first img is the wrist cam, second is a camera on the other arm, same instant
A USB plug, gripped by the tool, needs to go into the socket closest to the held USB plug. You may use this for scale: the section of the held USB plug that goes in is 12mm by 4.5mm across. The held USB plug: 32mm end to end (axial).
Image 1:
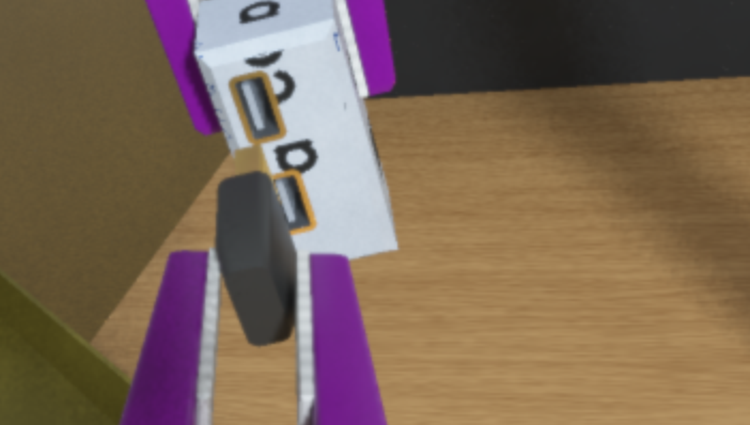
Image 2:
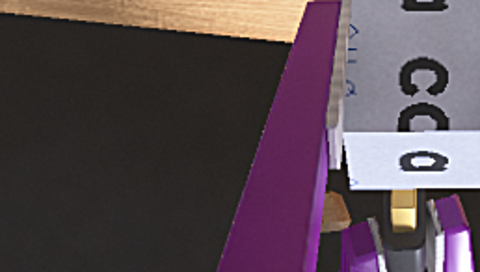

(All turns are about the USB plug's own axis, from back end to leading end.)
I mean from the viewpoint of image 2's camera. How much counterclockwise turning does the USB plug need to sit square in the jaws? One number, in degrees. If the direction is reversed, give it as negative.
17

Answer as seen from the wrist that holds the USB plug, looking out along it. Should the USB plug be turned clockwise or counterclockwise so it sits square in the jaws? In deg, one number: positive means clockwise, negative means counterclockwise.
17
